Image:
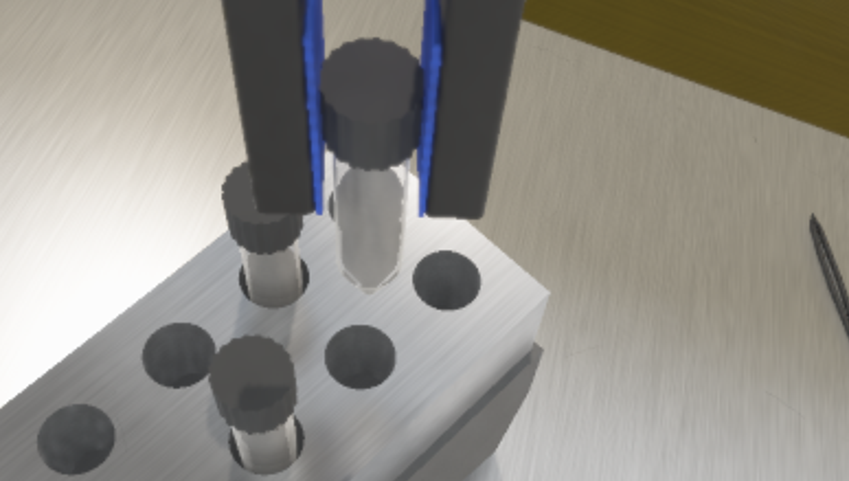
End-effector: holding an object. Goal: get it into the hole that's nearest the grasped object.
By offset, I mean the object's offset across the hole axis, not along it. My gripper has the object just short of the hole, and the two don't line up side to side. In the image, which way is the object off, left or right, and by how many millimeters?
Right, 1.4 mm

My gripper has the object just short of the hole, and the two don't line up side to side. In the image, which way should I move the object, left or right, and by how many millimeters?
Left, 1.4 mm
